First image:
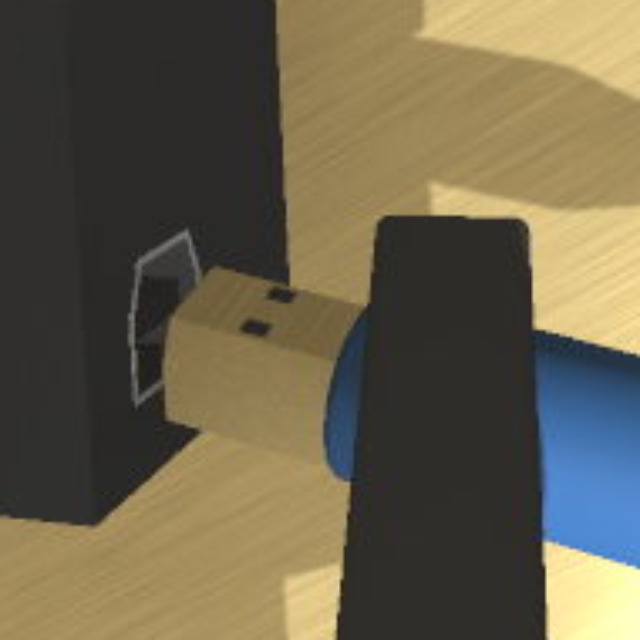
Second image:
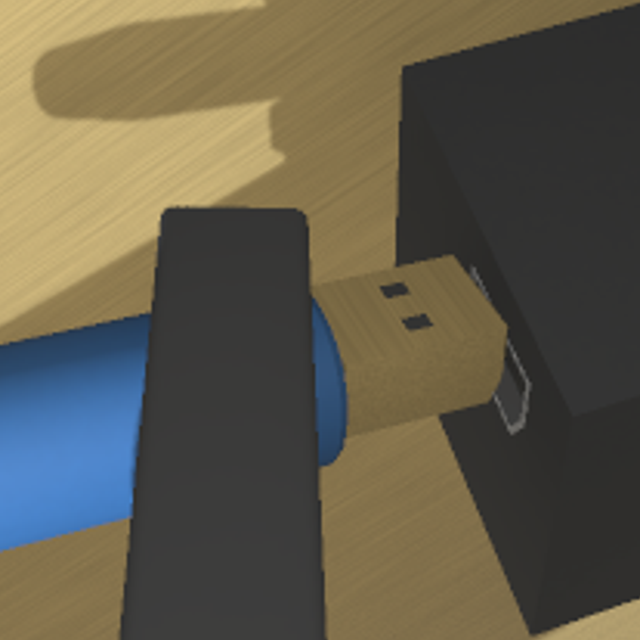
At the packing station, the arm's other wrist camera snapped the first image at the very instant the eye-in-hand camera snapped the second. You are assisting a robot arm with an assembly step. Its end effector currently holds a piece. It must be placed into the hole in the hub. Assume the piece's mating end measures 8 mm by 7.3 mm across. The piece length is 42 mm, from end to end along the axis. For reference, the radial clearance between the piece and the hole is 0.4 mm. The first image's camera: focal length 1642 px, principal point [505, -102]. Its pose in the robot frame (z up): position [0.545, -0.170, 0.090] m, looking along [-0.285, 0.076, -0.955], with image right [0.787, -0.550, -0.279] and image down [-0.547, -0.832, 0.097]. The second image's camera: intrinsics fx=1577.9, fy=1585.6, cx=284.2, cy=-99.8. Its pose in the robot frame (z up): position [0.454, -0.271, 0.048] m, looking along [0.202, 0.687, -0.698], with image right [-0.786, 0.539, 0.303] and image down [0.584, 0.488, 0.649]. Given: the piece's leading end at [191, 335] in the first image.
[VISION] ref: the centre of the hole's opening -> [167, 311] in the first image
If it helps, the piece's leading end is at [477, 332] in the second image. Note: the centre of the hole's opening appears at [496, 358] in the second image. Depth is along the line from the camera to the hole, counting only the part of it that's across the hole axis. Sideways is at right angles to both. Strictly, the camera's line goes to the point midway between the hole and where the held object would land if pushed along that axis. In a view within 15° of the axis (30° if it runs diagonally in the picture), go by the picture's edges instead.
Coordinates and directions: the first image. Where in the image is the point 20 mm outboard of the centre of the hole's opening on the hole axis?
[460, 330]
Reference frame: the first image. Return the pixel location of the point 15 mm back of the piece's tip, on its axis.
[403, 394]
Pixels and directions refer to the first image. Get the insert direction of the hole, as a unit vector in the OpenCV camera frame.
[-0.96, 0.01, 0.28]
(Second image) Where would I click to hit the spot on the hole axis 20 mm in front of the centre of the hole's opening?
[218, 445]
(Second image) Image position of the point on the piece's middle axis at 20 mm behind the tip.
[200, 398]
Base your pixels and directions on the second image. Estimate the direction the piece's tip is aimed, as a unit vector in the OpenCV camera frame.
[0.93, -0.12, 0.34]
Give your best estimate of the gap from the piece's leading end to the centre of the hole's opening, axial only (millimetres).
1.0
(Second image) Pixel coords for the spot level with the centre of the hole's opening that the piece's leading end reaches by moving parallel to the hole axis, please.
[490, 327]
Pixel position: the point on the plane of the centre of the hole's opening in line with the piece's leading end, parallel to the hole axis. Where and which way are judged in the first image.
[178, 334]
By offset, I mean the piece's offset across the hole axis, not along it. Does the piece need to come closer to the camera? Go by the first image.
Yes.
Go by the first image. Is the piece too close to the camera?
No.
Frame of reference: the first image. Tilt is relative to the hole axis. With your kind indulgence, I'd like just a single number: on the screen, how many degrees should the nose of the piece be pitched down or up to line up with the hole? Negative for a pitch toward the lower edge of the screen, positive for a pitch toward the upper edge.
-10°
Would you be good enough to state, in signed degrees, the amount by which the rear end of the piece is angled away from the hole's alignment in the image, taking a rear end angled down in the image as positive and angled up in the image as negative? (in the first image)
+10°
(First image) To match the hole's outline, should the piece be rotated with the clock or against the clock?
with
